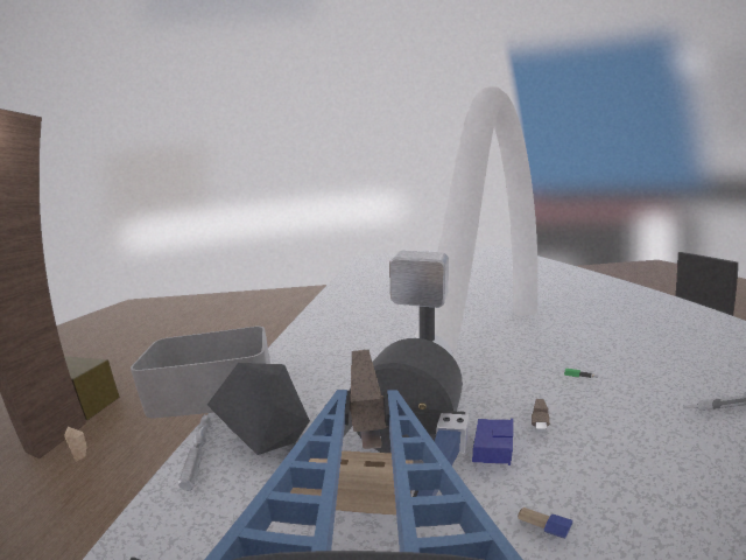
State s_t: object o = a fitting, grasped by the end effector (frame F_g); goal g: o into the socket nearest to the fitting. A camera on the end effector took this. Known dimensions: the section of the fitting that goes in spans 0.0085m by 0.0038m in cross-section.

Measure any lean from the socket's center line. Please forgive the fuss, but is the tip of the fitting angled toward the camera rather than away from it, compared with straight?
Yes
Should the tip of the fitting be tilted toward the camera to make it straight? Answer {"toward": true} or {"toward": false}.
{"toward": false}
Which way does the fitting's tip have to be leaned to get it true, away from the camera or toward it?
Away
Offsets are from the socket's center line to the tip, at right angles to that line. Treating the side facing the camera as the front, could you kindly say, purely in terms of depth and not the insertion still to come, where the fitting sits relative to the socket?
In front of it
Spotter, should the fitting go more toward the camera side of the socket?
No
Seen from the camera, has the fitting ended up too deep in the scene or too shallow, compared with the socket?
Too shallow
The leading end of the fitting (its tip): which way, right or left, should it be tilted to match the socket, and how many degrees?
Left, 5°
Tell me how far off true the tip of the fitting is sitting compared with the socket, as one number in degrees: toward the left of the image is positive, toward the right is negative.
-5°
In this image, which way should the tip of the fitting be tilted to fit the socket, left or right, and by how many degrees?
Left, 5 degrees
